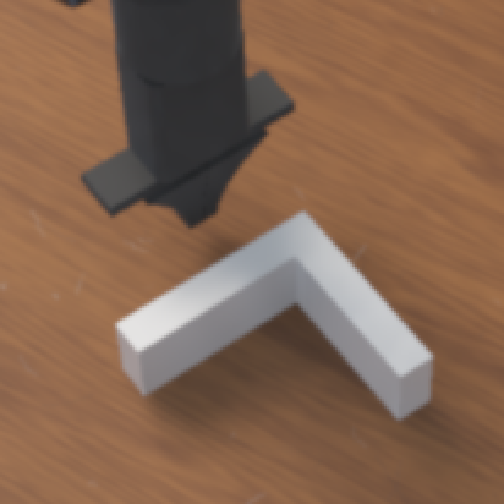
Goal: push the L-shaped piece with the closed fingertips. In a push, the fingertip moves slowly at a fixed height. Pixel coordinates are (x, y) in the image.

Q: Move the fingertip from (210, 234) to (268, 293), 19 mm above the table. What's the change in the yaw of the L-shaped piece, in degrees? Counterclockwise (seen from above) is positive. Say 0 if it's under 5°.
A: 0
